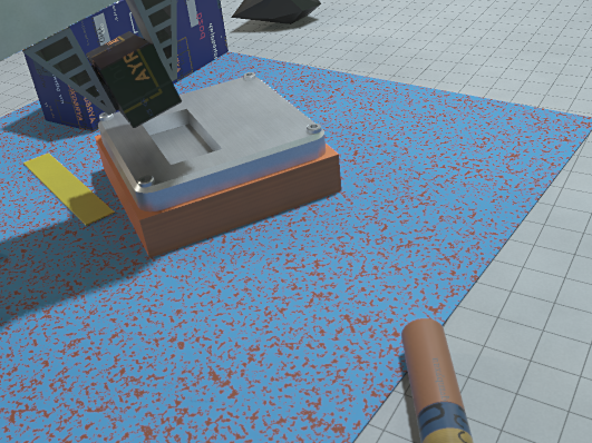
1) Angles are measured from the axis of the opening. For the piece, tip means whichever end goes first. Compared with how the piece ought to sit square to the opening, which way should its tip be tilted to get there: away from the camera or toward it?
Away from the camera

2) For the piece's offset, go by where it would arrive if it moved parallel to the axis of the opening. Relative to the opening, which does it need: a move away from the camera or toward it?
away

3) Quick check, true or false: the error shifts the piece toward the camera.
True

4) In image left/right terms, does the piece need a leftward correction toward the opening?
No

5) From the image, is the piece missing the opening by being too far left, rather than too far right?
Yes

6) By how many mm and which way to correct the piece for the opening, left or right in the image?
11.3 mm right

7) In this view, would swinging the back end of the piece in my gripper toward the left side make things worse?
Yes
